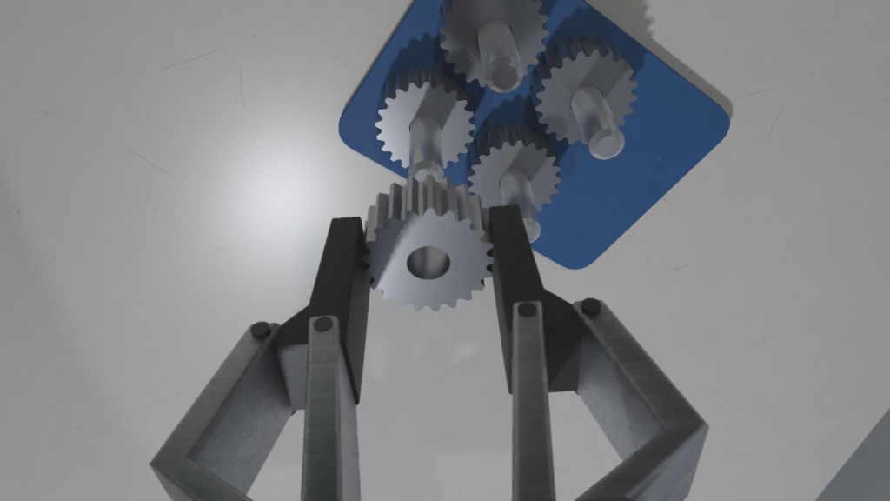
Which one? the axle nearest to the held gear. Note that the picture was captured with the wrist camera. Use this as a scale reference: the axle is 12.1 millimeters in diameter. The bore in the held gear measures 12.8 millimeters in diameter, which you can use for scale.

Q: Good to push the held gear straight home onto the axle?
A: Yes. It's lined up and straight, so guide it straight on.
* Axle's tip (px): (426, 178)
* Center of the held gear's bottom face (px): (427, 227)
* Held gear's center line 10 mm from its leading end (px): (428, 247)
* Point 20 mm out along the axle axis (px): (426, 211)
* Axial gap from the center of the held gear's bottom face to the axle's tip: 28.1 mm
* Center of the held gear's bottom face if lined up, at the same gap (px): (427, 226)
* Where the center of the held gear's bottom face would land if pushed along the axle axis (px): (426, 179)
